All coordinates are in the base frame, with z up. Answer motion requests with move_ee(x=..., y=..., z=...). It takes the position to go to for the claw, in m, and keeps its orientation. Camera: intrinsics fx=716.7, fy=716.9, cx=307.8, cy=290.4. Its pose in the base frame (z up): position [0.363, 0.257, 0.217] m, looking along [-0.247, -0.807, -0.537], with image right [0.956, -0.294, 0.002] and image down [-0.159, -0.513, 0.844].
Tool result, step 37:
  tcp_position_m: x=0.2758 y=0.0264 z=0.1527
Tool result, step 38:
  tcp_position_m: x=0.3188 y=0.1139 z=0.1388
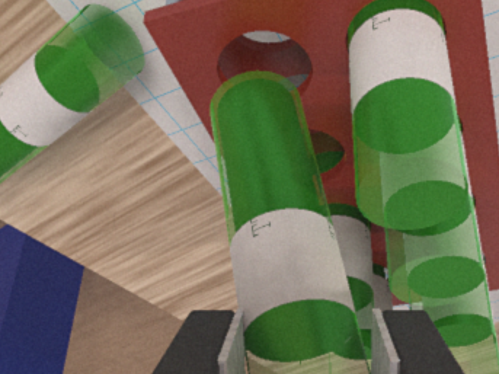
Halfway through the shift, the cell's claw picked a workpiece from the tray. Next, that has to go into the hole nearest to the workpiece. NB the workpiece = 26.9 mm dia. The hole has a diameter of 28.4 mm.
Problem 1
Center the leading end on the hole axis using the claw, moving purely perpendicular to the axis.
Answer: move_ee(x=0.3224, y=0.1166, z=0.1388)
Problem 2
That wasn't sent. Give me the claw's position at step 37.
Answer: x=0.2758 y=0.0264 z=0.1527
